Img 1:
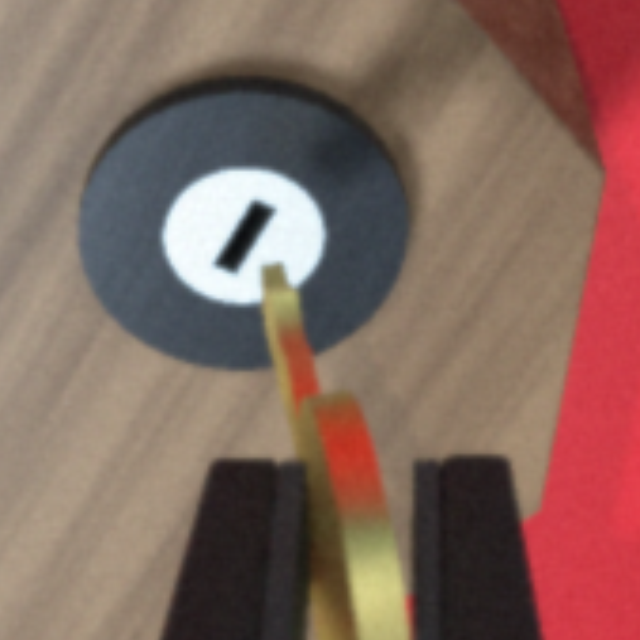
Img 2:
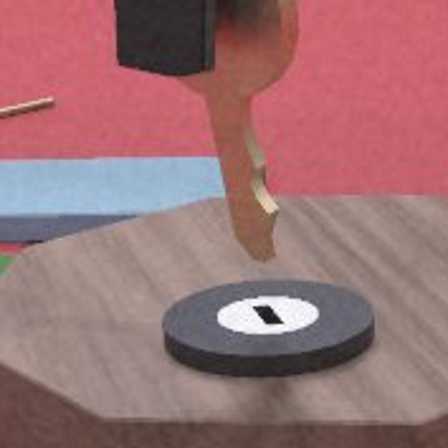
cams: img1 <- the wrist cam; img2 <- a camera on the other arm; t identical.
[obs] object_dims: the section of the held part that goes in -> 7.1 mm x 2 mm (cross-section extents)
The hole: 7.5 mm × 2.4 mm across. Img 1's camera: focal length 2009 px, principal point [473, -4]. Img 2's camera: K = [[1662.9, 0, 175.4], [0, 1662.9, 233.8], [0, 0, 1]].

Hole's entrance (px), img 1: [244, 236]
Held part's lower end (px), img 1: [271, 273]
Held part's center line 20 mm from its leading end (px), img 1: [314, 443]
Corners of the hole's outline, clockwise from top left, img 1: [253, 197], [278, 208], [236, 275], [210, 265]
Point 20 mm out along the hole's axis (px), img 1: [242, 384]
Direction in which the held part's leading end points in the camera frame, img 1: [-0.24, -0.49, 0.84]
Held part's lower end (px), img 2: [264, 258]
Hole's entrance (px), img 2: [267, 315]
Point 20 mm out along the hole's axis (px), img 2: [260, 167]
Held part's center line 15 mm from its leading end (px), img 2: [241, 148]
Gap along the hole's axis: 8.9 mm
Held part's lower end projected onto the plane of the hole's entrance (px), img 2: [267, 324]
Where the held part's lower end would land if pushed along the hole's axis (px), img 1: [271, 213]
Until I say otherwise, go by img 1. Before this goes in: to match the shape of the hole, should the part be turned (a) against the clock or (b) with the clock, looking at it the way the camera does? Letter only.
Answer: b
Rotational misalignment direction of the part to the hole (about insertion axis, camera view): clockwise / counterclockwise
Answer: counterclockwise
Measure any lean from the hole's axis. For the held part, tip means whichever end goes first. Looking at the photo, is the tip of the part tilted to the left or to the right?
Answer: To the left.
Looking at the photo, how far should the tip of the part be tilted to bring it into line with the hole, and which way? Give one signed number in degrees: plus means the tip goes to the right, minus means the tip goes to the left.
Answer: 8°
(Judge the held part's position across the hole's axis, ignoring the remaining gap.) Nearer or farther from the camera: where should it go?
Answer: farther
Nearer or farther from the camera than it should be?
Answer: nearer
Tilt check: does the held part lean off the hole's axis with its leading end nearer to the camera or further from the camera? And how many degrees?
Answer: Nearer, 3 degrees
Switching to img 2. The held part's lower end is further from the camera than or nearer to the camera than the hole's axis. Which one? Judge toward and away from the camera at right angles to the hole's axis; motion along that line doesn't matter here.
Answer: Nearer
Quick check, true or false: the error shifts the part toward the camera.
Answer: True
